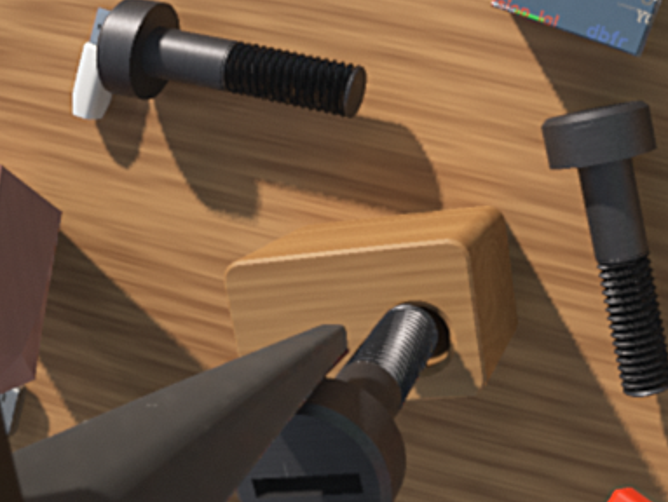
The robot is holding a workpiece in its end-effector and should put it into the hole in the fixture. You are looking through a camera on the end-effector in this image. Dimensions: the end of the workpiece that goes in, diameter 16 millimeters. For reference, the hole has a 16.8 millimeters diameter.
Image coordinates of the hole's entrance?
(417, 339)

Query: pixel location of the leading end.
(408, 333)

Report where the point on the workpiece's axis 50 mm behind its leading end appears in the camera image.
(354, 413)

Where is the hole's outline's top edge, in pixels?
(415, 307)

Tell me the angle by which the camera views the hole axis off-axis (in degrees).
22.8 degrees

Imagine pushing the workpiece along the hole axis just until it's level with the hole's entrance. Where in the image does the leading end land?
(411, 330)

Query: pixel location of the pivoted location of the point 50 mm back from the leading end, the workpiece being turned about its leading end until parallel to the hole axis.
(345, 404)

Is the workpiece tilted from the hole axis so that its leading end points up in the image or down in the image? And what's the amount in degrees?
up, 2.1 degrees

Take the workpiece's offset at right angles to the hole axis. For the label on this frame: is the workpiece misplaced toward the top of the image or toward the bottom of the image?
Top

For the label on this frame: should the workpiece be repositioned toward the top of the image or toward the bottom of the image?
Bottom

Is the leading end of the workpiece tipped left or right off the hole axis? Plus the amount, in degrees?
left, 2.0 degrees

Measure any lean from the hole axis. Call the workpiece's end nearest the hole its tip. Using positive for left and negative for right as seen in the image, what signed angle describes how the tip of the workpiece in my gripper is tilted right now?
2.0°

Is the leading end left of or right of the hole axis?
left

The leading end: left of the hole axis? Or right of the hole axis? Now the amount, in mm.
left, 1 mm
